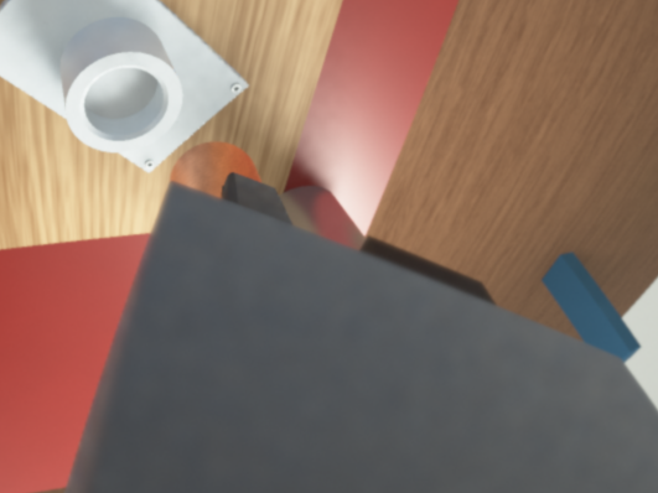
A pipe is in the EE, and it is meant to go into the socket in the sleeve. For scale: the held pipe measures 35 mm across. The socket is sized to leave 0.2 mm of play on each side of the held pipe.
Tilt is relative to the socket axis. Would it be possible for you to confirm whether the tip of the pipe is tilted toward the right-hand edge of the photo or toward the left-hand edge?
It is tilted toward the right-hand edge.
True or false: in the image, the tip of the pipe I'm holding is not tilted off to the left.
True
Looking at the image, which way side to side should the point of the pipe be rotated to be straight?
Left
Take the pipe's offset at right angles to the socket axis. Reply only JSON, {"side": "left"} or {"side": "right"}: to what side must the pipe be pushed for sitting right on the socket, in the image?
{"side": "left"}
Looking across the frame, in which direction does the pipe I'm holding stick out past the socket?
To the right.
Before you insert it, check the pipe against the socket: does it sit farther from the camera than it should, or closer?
Farther
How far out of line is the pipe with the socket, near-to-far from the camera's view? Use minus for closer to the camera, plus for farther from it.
+17.9 mm
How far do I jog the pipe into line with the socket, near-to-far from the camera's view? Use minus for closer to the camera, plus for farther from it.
-17.9 mm
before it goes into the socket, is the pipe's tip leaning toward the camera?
no
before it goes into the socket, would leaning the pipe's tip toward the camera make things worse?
no
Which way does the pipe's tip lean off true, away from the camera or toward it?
Away
